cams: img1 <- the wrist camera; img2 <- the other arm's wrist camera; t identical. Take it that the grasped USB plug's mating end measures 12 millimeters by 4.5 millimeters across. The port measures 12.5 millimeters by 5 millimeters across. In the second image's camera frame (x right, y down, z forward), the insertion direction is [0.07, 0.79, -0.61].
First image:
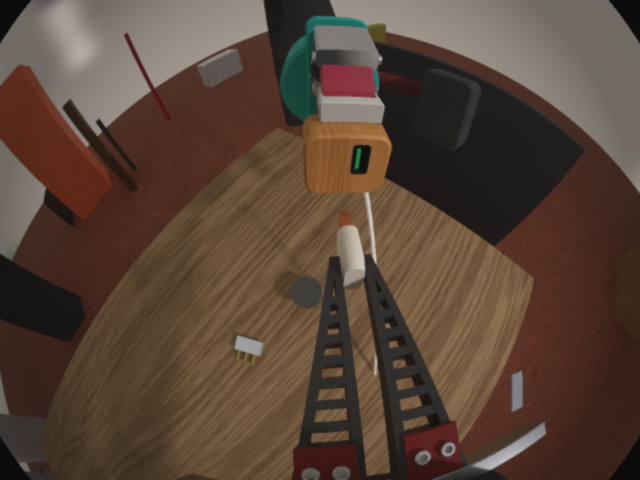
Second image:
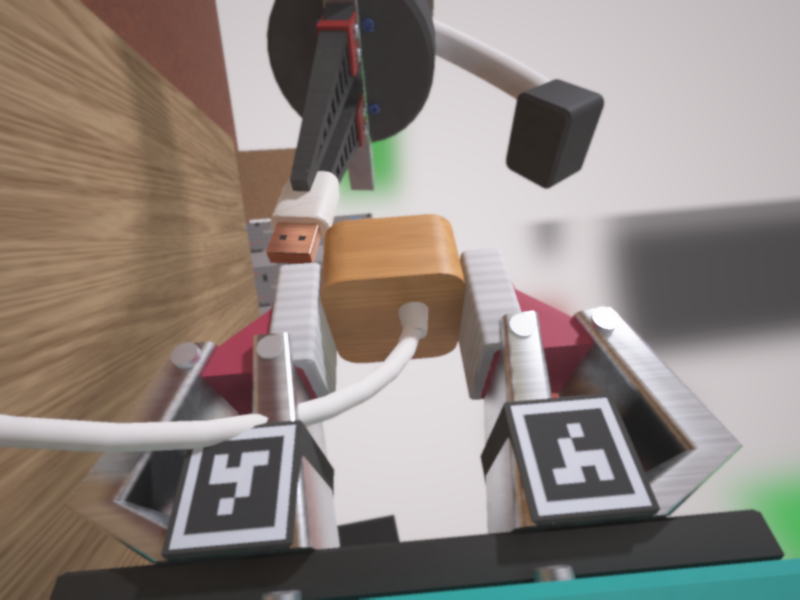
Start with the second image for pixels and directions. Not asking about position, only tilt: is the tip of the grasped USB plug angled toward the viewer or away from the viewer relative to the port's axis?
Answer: away
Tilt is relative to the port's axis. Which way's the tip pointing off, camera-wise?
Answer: Away from the camera.
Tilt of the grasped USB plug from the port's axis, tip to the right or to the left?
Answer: left
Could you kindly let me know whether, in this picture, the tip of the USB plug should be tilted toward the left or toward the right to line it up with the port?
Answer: The tip should be tilted toward the right.
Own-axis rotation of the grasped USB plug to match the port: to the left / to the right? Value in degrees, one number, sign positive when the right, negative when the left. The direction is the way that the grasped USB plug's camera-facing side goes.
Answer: -1
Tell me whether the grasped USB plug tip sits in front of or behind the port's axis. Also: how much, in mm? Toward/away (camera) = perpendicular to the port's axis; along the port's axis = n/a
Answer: 9.8 mm behind
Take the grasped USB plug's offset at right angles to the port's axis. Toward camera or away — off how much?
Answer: 9.8 mm away from the camera.
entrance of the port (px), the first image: [360, 160]
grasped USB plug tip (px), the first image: [343, 219]
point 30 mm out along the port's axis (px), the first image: [376, 220]
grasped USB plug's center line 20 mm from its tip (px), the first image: [349, 252]
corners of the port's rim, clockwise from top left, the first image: [355, 147], [369, 147], [364, 172], [352, 172]
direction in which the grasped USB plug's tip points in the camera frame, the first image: [-0.06, -0.74, 0.67]
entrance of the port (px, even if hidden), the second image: [406, 250]
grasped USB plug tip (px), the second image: [289, 258]
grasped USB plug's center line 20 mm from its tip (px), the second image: [306, 209]
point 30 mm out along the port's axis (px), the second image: [397, 178]
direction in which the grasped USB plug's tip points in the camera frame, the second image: [-0.08, 0.80, -0.59]
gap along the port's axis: 5.2 mm
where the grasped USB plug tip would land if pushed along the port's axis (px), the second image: [287, 273]
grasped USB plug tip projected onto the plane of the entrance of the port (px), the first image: [341, 211]
